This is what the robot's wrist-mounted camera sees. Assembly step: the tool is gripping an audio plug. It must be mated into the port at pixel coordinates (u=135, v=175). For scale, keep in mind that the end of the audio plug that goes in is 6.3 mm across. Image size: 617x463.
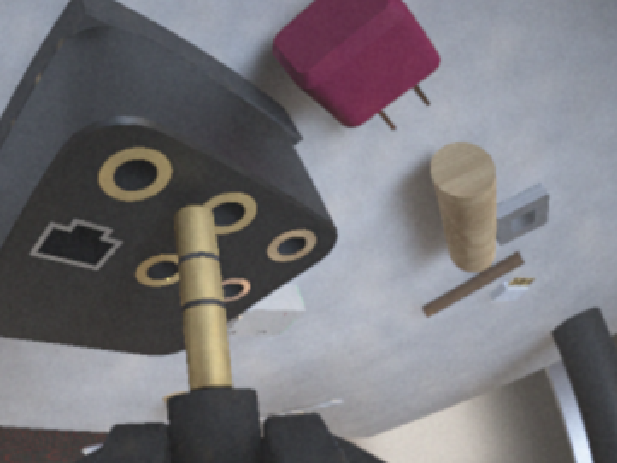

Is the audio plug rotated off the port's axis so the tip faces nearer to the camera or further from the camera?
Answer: nearer

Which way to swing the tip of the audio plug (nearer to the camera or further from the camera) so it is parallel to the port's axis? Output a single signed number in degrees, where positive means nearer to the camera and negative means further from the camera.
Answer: -9

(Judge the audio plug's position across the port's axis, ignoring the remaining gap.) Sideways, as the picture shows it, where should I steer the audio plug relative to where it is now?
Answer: Further left

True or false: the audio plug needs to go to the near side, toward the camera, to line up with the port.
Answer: True

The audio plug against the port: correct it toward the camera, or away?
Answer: toward the camera

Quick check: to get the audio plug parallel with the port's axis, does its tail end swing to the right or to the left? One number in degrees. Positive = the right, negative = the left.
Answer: +8

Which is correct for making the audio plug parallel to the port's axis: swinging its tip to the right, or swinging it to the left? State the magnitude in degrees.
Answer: left, 8°
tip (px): [192, 212]
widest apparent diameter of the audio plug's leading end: 27 px
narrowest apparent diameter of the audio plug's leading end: 14 px
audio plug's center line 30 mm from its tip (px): [211, 395]
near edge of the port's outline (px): [130, 159]
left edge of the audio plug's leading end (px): [179, 213]
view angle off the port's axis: 43°
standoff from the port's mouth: 2 mm
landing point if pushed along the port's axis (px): [190, 203]
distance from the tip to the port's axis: 12 mm
